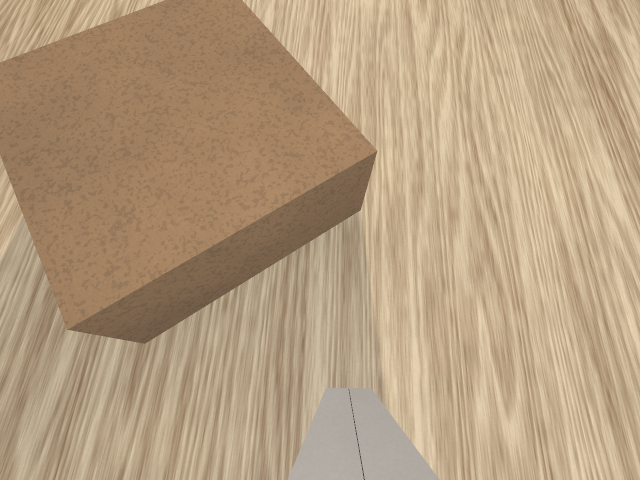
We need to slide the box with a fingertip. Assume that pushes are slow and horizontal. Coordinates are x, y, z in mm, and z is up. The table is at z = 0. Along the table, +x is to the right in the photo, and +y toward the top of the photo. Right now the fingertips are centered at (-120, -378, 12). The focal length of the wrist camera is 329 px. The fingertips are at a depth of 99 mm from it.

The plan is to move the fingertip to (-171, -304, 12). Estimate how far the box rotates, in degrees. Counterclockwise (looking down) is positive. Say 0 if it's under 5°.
0

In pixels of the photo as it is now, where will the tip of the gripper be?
(208, 188)

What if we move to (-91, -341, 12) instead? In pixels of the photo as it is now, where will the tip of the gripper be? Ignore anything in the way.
(426, 283)
